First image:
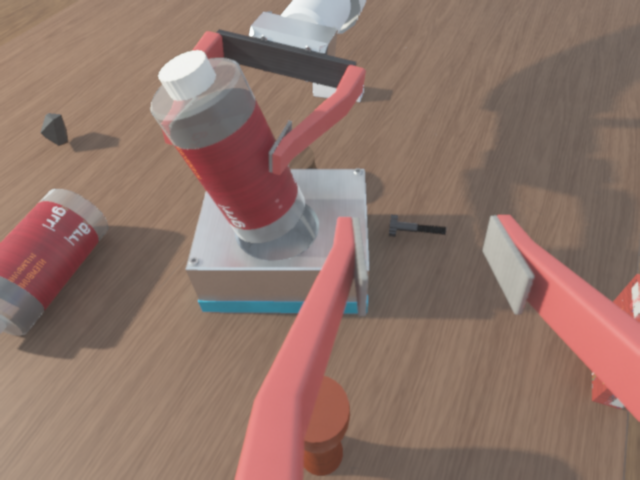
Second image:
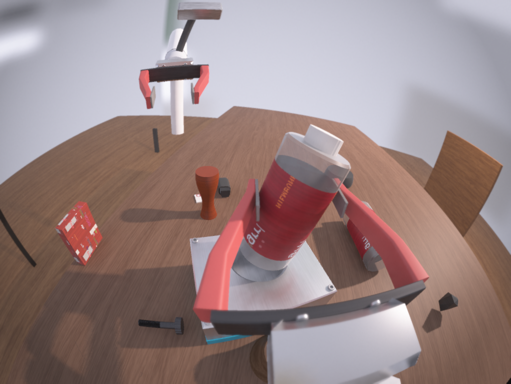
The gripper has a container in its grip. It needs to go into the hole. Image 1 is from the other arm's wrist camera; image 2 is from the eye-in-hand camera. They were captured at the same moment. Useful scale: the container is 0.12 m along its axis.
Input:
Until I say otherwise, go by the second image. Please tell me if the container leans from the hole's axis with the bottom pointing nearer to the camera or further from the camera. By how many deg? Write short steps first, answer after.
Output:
If it were straight, the container would be seen about 41° from end-on
It's seen about 49° from end-on
Its top leans 49 - 41 = 8° further from the camera, so its bottom points nearer to the camera
So: Nearer, 8°
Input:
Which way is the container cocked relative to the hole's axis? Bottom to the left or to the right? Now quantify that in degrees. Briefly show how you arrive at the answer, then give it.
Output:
Bottom at [264, 249]
50 mm back along its center line: [287, 209]
If it were straight, that would be at [272, 209]
The difference has a component of 15.0 px to the right
At about 1.21 px/mm, that's 15.0 / 1.21 = 12.4 mm
Its top leans asin(12.4 / 50) = 14° that way, so its bottom points to the left
So: Left, 14°
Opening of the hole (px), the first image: [276, 227]
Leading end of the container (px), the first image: [269, 214]
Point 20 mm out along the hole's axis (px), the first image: [273, 208]
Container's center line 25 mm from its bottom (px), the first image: [255, 190]
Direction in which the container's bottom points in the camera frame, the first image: [0.31, 0.61, 0.73]
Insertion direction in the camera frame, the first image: [0.04, 0.63, 0.78]
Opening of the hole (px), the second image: [258, 256]
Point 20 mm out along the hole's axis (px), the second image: [260, 243]
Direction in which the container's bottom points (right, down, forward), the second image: [-0.35, 0.82, 0.45]
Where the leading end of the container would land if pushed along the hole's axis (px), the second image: [262, 256]
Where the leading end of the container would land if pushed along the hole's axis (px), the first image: [271, 225]
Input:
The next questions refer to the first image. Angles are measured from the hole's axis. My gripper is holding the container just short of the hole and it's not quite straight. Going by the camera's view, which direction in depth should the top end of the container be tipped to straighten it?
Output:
Toward the camera
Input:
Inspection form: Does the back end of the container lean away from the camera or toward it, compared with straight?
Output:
The back end leans 4° away from the camera.
